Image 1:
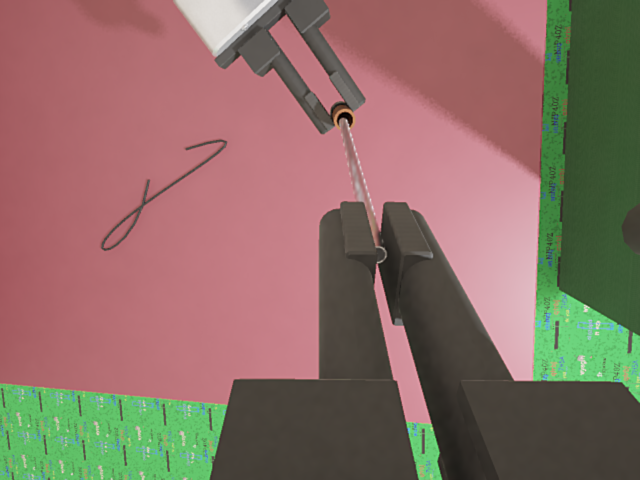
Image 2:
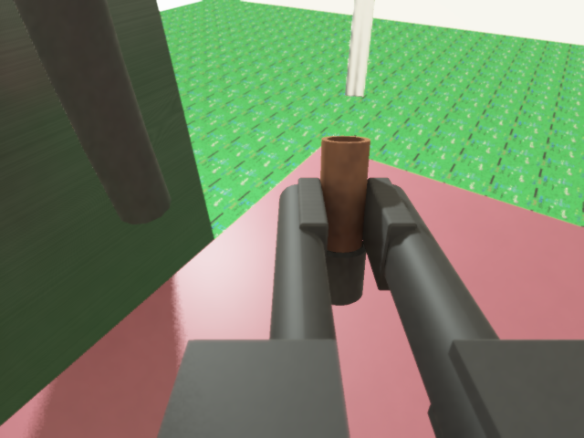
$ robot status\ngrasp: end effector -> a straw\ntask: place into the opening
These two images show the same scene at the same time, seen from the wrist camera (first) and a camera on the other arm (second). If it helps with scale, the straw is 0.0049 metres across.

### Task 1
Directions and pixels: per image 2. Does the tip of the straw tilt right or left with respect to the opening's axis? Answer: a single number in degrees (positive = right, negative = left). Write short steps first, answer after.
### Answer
Tip at [354, 95]
10 mm back along its center line: [358, 53]
If it were straight, that would be at [356, 52]
The difference has a component of 1.9 px right
At about 4.12 px/mm, that's 1.9 / 4.12 = 0.5 mm
Its back end leans asin(0.5 / 10) = 3° that way, so its tip points left
So: -3
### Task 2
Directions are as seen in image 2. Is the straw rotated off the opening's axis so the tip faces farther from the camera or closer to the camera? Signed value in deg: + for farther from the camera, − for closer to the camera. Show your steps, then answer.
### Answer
If it were straight, the straw would be seen about 88° from end-on
It's seen about 93° from end-on
Its back end leans 93 - 88 = 5° farther from the camera, so its tip points closer to the camera
So: -5
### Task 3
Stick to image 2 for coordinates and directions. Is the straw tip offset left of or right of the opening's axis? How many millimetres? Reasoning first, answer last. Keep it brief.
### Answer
Tip at [354, 95], opening at [345, 139]
Gap along the axis ≈ 11.1 mm
Pushed straight in, it lands at [351, 139]
Its miss has a component of 5.7 px right
Scale that way ≈ 3.76 px/mm
Offset = 5.7 / 3.76 = 1.5 mm
So: right, 1.5 mm
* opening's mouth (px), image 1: [344, 120]
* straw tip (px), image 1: [343, 122]
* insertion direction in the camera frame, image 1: [0.00, -0.41, 0.91]
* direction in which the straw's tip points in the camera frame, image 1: [0.00, -0.49, 0.87]
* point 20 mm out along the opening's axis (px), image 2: [350, 57]
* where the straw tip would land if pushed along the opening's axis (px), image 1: [342, 120]
